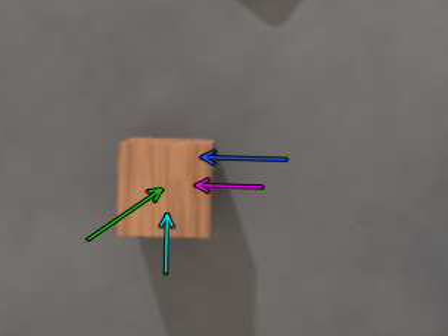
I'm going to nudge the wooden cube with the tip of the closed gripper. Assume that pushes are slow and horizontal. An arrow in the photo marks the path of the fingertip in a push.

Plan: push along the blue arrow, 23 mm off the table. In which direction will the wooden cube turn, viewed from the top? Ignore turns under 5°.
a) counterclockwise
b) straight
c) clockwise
a
